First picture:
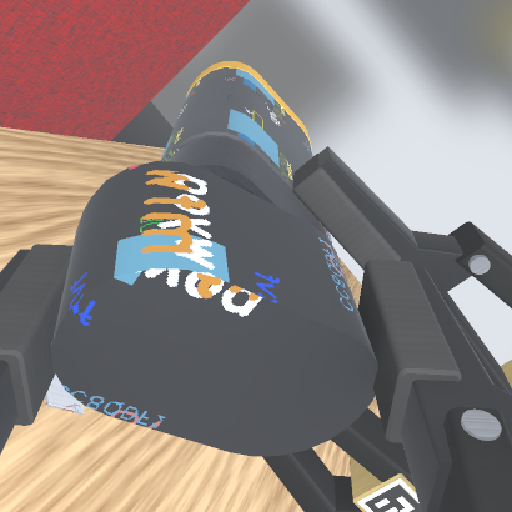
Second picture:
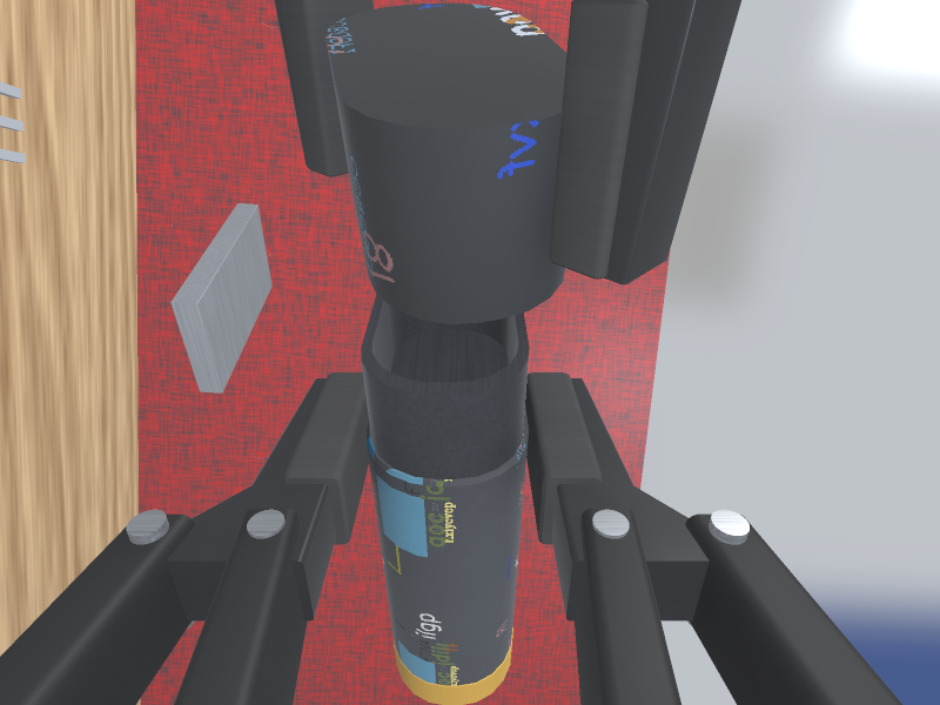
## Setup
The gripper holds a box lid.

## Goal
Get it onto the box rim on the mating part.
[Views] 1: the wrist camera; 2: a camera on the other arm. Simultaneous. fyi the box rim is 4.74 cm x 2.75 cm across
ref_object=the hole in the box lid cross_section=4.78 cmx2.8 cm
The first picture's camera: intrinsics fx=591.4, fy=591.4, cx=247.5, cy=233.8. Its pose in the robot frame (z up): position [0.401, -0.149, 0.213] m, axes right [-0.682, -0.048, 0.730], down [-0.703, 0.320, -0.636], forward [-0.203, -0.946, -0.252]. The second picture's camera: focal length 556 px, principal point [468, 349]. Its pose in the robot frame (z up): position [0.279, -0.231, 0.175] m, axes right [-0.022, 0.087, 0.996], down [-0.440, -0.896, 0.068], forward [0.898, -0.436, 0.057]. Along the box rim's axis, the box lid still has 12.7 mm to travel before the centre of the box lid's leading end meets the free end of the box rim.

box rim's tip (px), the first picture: [242, 257]
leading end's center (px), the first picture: [213, 259]
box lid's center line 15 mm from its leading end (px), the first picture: [219, 313]
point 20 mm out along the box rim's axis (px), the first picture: [239, 310]
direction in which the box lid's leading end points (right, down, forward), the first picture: [-0.11, -0.59, 0.80]
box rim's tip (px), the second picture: [447, 312]
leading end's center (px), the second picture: [452, 227]
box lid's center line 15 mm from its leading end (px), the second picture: [449, 147]
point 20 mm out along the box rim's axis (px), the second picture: [444, 204]
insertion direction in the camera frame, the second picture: [0.00, 0.83, 0.56]
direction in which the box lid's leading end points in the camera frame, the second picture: [0.01, 0.71, 0.71]
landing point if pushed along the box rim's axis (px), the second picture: [453, 289]
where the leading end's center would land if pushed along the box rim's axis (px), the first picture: [217, 229]
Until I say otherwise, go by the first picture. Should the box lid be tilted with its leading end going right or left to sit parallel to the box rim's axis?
right
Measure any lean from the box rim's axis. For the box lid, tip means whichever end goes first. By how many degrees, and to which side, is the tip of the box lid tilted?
8° to the left
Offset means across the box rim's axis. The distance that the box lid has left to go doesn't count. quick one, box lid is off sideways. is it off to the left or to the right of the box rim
to the left
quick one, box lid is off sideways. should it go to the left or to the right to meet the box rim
to the right
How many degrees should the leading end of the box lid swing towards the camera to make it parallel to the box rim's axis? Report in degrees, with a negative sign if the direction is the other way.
-8
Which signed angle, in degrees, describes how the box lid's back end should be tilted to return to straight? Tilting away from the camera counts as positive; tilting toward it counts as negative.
-8°
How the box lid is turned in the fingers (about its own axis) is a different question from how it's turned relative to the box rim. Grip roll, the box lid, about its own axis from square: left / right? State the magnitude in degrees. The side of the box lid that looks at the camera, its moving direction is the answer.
32° right
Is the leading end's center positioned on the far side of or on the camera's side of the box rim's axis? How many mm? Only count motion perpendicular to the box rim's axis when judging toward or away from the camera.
6.4 mm to the camera's side
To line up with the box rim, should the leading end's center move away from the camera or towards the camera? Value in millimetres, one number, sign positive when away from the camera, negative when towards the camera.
6.4
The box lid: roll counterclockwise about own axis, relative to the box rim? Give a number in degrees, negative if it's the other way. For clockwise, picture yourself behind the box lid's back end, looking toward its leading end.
14
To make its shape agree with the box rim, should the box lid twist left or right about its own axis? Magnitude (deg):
14° right
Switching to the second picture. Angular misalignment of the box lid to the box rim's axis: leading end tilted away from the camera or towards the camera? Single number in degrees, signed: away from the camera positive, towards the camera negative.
11
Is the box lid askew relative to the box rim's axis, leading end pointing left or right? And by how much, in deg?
1° right
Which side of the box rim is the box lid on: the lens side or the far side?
the far side
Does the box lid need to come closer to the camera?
Yes.
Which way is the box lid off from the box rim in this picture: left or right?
right
